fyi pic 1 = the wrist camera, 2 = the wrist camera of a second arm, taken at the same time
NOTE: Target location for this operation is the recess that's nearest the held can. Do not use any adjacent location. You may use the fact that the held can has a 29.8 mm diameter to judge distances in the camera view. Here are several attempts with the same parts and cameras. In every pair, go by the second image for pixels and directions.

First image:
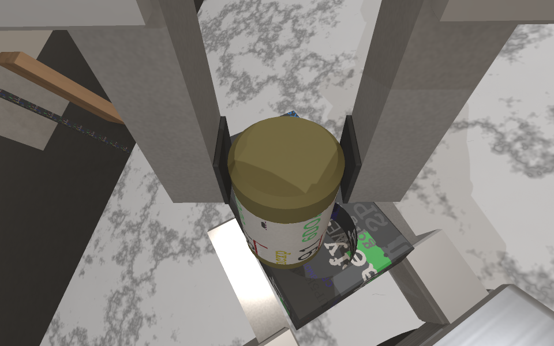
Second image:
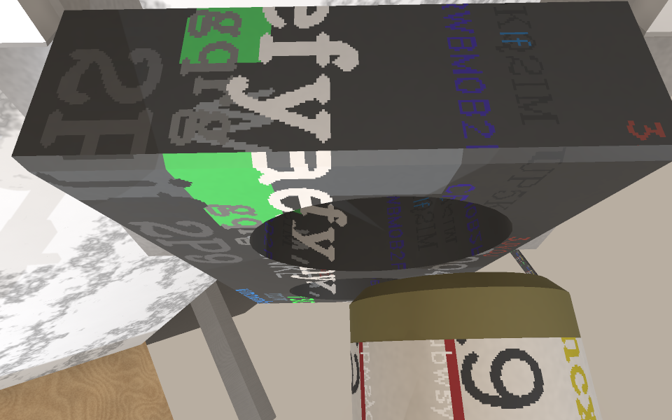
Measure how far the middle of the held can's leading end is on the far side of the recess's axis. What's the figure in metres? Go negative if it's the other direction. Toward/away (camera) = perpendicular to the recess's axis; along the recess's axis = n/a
0.0064

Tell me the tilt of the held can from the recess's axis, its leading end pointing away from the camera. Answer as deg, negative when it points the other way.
0

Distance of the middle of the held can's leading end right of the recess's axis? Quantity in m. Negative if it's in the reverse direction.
0.0097

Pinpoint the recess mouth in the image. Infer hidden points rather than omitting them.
(376, 245)

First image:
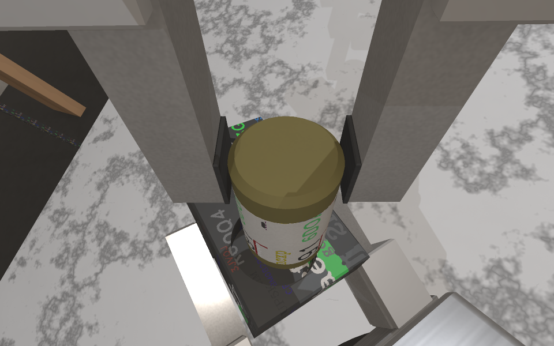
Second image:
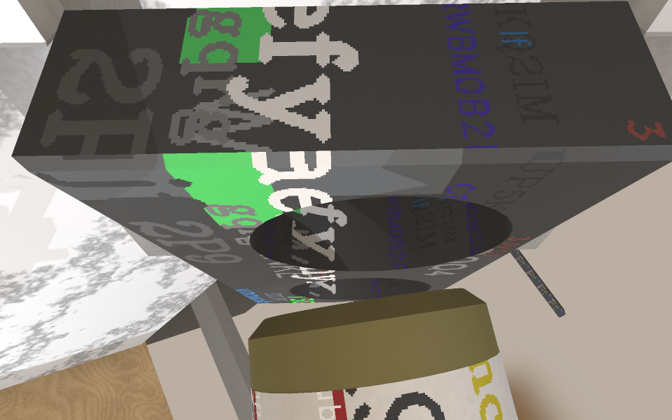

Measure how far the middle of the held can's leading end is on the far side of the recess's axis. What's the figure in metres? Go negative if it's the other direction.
-0.0014

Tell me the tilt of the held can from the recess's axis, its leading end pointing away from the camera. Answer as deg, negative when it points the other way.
-4

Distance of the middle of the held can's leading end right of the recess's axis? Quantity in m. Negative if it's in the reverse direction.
-0.0022

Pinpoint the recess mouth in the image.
(376, 245)

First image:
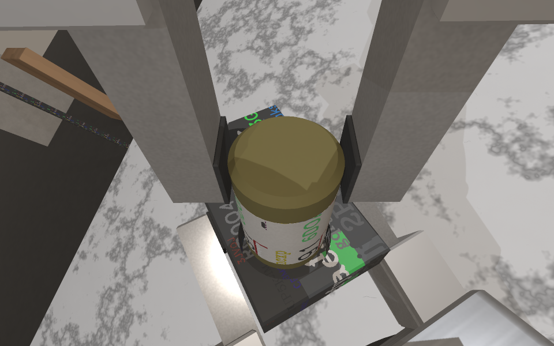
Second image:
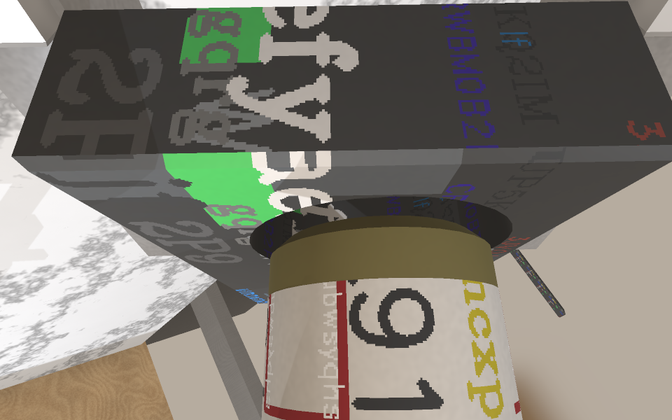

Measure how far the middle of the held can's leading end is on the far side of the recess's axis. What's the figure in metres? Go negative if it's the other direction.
0.0000

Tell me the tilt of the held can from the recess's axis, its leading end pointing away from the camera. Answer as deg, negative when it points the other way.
0

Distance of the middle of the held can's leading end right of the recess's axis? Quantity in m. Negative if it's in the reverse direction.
0.0000

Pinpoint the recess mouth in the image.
(376, 245)

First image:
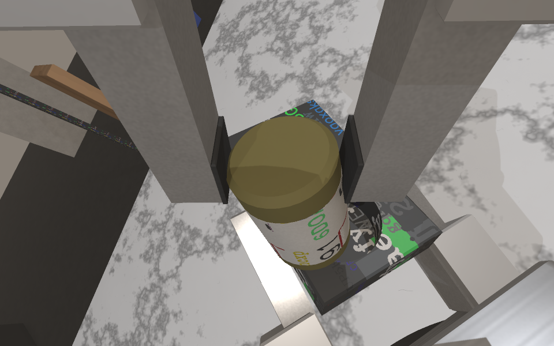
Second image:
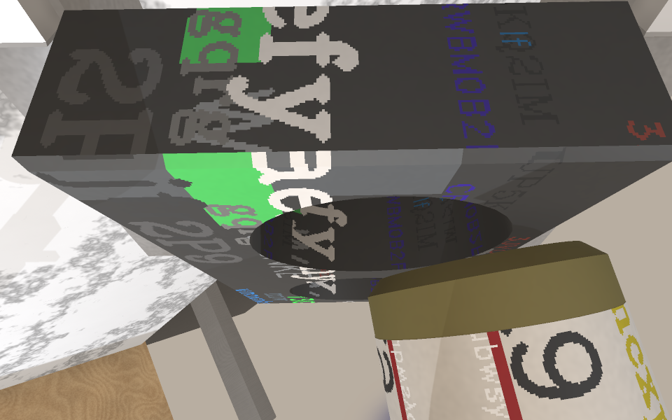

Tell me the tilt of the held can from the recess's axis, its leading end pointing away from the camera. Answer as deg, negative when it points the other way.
-8

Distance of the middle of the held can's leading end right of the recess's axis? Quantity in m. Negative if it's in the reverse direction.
0.0127

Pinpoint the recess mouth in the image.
(376, 245)
